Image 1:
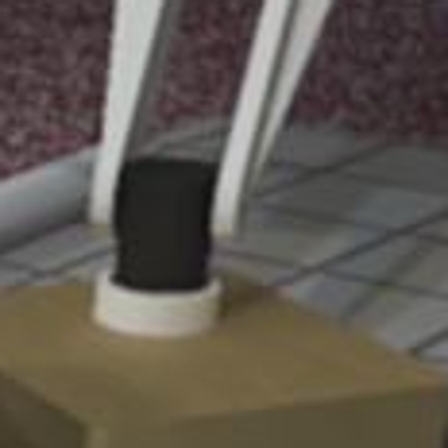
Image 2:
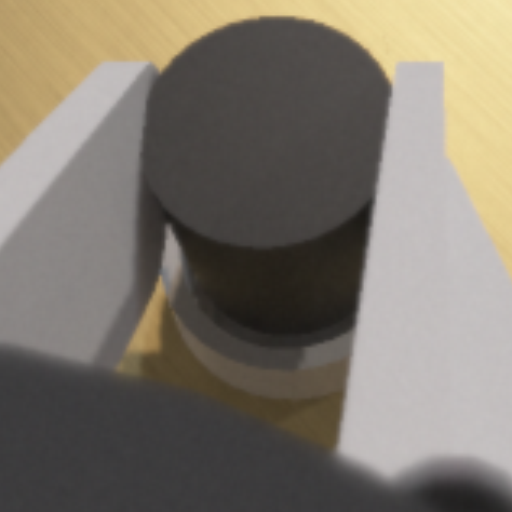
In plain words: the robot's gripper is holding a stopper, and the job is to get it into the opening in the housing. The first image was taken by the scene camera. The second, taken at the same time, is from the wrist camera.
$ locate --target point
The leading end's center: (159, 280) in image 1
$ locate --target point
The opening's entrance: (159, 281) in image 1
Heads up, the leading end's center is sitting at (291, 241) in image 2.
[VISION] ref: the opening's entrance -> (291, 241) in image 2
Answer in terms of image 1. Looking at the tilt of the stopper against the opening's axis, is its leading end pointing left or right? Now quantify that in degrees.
0°

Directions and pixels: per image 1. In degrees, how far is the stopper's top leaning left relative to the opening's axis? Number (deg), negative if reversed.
0
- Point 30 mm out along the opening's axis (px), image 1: (176, 150)
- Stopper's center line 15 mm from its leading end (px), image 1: (167, 216)
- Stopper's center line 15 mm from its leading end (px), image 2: (279, 177)
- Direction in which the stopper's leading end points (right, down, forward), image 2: [0.00, 0.56, 0.83]
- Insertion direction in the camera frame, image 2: [0.00, 0.56, 0.83]
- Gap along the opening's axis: 0.1 mm
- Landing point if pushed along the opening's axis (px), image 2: (291, 241)
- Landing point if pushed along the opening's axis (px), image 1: (159, 281)
